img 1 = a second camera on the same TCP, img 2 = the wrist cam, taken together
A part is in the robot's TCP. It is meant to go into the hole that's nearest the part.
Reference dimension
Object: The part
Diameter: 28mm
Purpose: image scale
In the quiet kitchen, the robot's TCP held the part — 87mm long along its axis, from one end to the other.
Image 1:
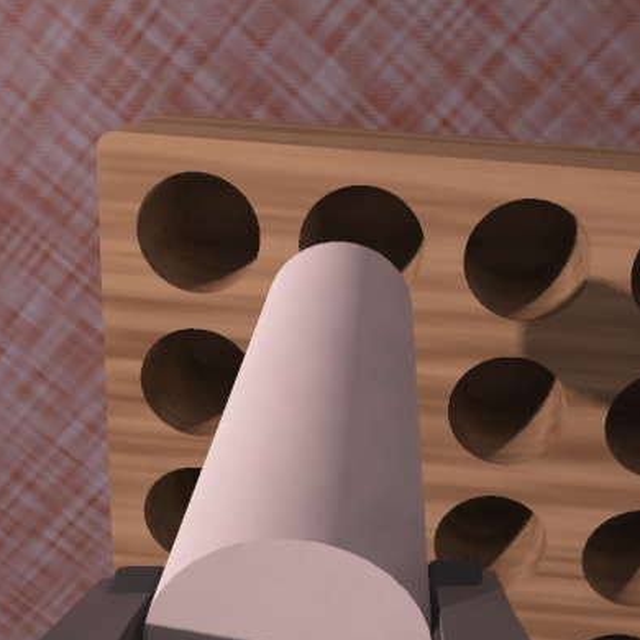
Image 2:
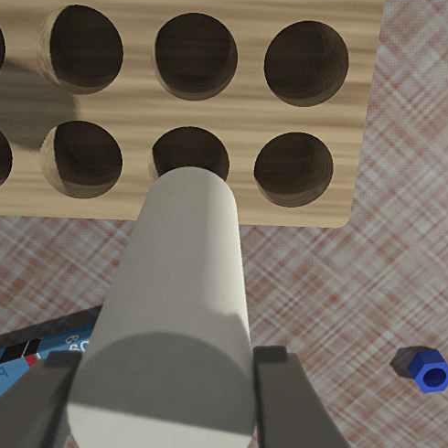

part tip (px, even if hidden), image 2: (190, 210)
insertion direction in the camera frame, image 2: [-0.05, -0.34, 0.94]
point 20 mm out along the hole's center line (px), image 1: (353, 270)
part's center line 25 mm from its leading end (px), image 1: (331, 366)
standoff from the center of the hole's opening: 43.6 mm
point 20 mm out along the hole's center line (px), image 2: (188, 184)
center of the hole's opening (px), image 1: (361, 247)

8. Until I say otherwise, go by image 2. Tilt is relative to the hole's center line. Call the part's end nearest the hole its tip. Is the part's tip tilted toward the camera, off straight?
No.

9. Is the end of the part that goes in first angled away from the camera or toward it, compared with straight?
away
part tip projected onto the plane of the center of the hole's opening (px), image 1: (359, 250)
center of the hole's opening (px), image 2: (188, 165)
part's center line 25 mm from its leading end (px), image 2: (185, 243)
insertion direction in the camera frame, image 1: [0.07, -0.31, 0.95]
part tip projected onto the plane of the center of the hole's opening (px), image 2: (190, 164)

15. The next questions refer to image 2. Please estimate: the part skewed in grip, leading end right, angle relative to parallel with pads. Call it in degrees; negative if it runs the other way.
-1
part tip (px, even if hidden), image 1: (340, 308)

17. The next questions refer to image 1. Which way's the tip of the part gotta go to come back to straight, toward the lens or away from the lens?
Away

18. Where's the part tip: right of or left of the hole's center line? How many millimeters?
0.2 mm left

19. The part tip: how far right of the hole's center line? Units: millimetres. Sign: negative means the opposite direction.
-0.2
